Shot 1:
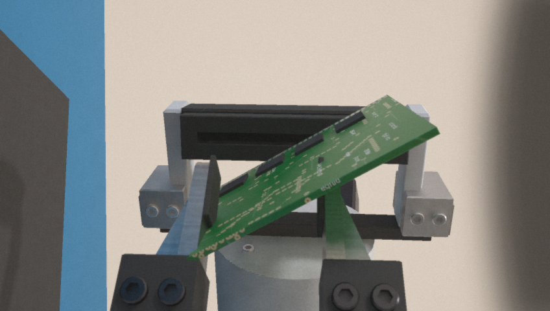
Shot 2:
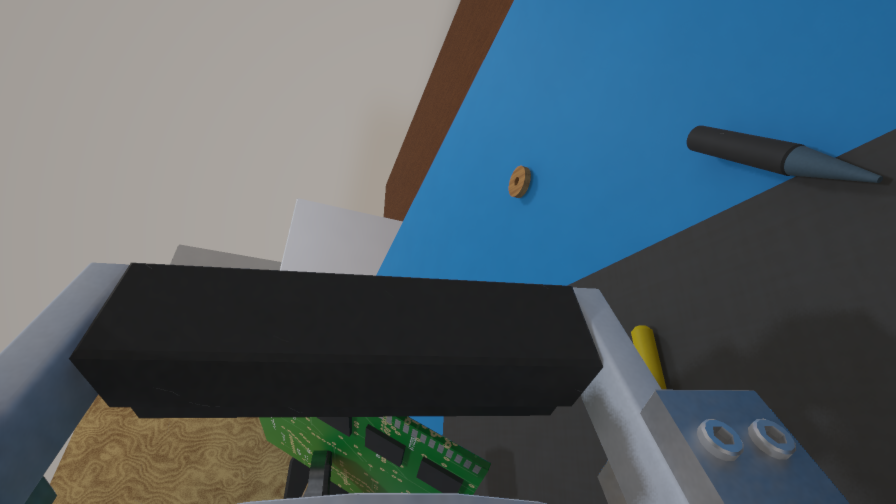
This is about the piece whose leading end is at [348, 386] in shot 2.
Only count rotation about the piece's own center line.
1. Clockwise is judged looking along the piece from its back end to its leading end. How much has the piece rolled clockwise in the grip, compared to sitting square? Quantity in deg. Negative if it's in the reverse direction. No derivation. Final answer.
-30
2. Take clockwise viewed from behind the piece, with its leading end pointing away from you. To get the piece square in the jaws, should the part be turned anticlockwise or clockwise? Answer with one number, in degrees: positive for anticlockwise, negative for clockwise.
-30
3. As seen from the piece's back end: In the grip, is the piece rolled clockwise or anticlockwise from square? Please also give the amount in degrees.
Anticlockwise, 30°
